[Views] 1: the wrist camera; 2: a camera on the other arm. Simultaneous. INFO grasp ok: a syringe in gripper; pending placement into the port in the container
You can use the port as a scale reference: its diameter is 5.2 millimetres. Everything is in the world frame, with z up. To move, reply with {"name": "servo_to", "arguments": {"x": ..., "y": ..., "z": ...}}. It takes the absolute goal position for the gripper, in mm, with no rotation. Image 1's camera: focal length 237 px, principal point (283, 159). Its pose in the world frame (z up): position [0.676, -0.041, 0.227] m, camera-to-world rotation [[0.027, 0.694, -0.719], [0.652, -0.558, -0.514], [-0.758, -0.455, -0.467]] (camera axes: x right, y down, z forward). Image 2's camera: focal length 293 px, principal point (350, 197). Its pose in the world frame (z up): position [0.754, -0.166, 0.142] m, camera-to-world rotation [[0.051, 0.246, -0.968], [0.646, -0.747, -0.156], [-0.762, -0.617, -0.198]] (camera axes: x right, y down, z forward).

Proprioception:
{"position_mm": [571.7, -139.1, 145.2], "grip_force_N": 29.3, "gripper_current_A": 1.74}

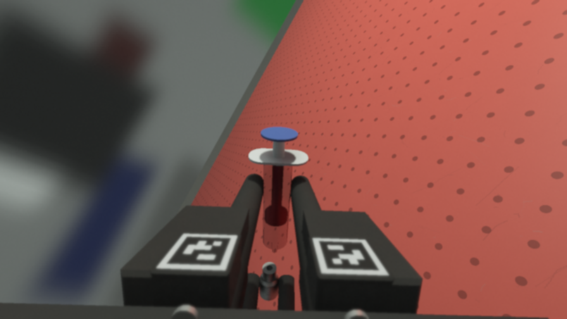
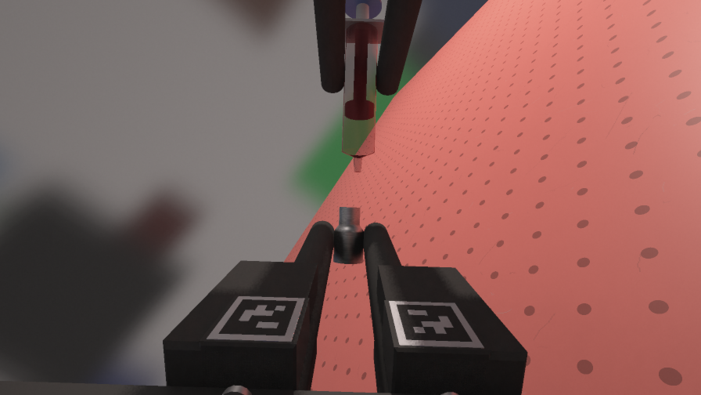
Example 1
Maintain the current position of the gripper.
{"name": "servo_to", "arguments": {"x": 571.7, "y": -139.1, "z": 145.2}}
